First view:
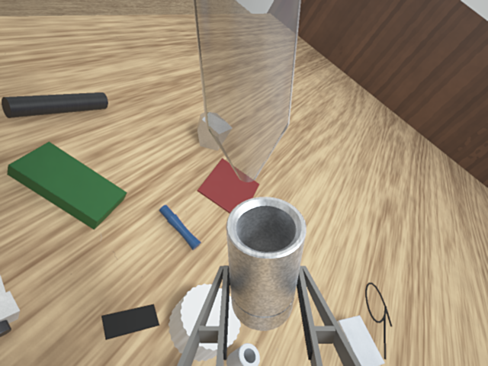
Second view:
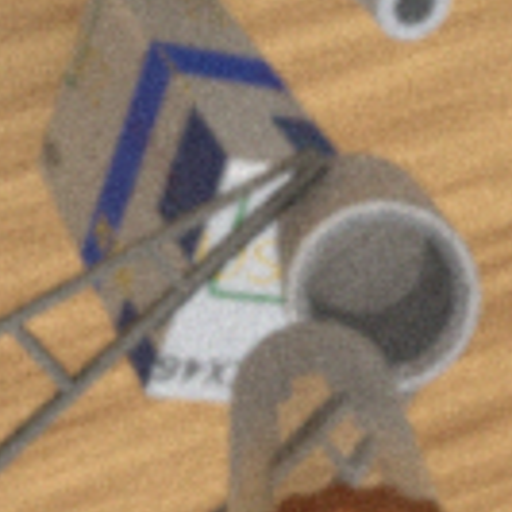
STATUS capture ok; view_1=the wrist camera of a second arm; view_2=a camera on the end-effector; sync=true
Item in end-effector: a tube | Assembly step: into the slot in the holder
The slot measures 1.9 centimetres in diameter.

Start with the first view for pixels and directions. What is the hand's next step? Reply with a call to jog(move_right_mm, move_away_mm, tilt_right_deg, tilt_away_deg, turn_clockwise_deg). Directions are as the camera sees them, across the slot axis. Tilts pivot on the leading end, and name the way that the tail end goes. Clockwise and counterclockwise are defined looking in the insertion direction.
jog(5.3, 9.5, 0, 0, 0)
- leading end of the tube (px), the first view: (247, 176)
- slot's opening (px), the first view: (266, 224)
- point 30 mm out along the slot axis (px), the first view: (270, 145)
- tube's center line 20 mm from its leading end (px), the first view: (247, 98)
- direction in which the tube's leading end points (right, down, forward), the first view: [0.01, 0.74, 0.67]
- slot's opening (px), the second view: (382, 297)
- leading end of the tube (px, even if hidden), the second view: (307, 366)
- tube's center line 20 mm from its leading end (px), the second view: (315, 417)
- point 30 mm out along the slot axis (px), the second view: (406, 354)
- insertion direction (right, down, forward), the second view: [0.00, -0.08, 1.00]
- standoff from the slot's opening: 2.80 cm
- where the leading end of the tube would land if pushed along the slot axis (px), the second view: (297, 311)
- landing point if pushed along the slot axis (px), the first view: (247, 248)
